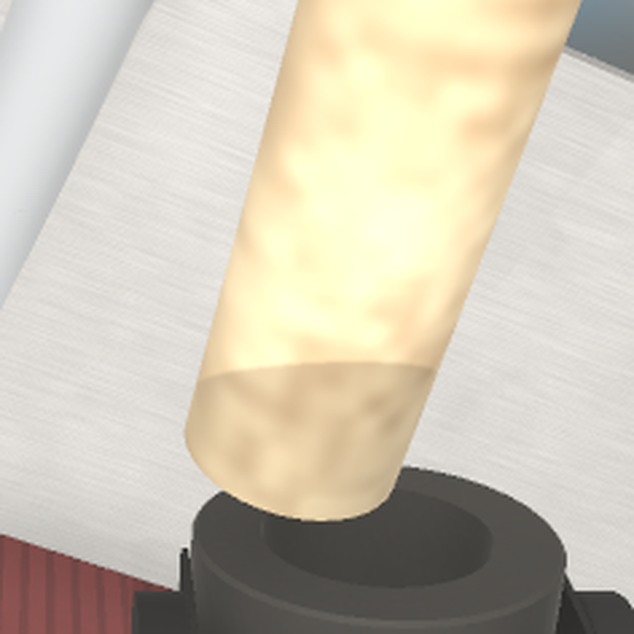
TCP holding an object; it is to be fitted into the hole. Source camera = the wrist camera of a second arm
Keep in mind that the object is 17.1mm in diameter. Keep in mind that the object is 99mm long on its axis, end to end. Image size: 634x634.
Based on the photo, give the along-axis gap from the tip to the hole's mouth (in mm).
7.2 mm

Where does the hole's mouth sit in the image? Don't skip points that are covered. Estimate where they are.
(376, 533)

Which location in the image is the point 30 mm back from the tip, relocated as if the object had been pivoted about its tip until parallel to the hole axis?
(319, 53)

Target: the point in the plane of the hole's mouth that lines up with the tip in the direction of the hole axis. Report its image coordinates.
(284, 532)

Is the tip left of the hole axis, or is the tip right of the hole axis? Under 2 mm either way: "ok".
left

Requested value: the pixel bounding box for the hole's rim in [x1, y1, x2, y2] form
[260, 486, 494, 587]

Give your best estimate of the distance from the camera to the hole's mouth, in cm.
13.3 cm

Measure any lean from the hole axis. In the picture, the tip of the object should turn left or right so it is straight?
right

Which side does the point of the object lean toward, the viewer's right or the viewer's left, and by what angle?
The viewer's left, 12°

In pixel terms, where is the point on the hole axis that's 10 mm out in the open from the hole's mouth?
(388, 418)

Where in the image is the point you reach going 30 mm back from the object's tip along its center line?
(407, 91)

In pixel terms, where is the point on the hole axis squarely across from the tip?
(384, 452)

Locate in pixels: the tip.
(290, 451)

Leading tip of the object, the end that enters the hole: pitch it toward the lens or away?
Toward the lens

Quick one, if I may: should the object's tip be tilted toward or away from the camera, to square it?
Toward
